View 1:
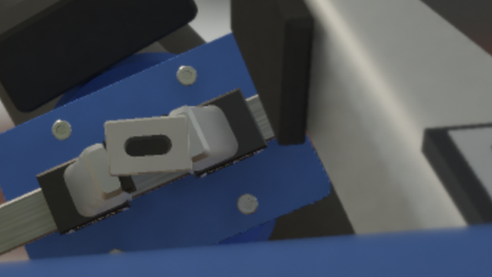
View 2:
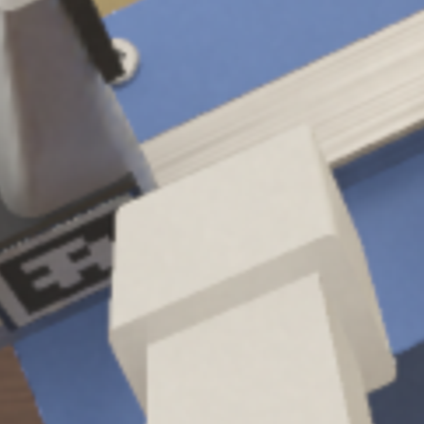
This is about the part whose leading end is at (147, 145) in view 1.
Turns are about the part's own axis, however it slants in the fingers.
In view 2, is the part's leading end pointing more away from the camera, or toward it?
Away

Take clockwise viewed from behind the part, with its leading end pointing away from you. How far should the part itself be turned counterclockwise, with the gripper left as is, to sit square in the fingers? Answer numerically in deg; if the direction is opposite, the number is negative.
-19

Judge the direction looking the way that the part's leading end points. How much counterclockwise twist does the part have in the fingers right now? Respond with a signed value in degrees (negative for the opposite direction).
19
